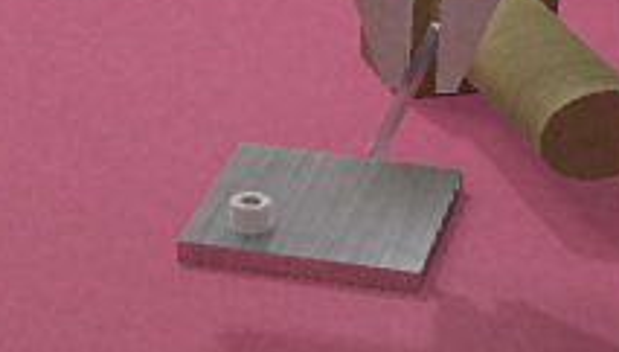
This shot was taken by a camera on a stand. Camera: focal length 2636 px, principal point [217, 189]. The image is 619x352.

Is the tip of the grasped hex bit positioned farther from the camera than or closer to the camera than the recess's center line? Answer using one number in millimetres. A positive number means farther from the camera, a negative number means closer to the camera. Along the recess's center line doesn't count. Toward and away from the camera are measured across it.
3.9
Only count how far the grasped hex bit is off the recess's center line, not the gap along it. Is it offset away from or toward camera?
Away
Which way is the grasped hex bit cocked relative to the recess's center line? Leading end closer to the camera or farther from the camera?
farther
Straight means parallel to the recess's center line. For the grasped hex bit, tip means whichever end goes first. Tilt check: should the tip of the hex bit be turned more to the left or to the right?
right
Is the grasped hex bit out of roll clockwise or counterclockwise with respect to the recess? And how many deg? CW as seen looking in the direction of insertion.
Can't tell exactly from this view: probably between 49° clockwise and 22° counterclockwise. I'd look again from closer, or from another side.
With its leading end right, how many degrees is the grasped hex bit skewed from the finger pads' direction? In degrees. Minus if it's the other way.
-21
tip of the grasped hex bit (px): [373, 157]
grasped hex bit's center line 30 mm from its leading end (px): [428, 48]
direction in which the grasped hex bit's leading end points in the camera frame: [-0.37, 0.79, 0.48]
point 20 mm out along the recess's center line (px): [253, 119]
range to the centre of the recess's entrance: 59.7 cm
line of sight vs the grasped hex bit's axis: 63°
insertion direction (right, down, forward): [-0.02, 0.91, 0.42]
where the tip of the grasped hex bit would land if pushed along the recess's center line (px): [371, 198]
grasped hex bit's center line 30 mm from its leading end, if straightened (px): [380, 33]
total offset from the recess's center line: 27.6 mm
